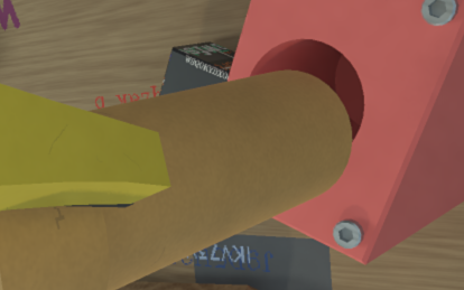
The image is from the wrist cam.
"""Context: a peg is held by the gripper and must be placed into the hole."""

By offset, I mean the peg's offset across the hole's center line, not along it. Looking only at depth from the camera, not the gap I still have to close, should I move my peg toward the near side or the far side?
Toward the far side.

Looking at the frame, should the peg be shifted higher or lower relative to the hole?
Higher
